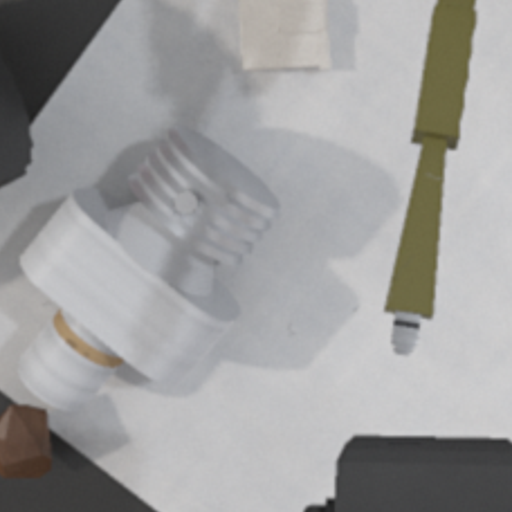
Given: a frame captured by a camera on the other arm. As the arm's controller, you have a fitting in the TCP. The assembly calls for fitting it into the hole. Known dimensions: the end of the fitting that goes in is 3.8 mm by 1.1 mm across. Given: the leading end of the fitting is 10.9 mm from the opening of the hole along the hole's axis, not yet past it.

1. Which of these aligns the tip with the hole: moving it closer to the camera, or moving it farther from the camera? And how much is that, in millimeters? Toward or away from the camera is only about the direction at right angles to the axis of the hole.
Closer, 7.0 mm
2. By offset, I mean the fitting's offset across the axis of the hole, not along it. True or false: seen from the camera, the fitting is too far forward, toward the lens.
False
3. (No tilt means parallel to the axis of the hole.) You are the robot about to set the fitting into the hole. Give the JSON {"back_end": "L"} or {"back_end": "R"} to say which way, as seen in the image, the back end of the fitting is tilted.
{"back_end": "R"}
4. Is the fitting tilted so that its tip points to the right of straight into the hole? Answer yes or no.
no
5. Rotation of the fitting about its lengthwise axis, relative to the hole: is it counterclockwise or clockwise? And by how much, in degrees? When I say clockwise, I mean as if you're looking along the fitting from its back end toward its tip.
Unclear from this view: probably between 3° clockwise and 36° counterclockwise. I'd look again from closer, or from another side.
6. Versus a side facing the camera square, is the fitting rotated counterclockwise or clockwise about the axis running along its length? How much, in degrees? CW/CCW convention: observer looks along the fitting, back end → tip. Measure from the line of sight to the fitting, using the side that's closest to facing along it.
Can't tell exactly from this view: somewhere between 11° clockwise and 28° counterclockwise. A closer look or another angle would help.
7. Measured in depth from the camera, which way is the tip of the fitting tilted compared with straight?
Toward the camera
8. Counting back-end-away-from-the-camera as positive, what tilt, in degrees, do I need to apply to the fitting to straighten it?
-17 degrees
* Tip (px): [401, 354]
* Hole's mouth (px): [404, 443]
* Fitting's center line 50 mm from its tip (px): [450, 38]
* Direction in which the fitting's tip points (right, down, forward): [-0.15, 0.94, -0.32]
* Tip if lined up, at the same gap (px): [405, 360]
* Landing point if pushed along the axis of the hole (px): [400, 433]
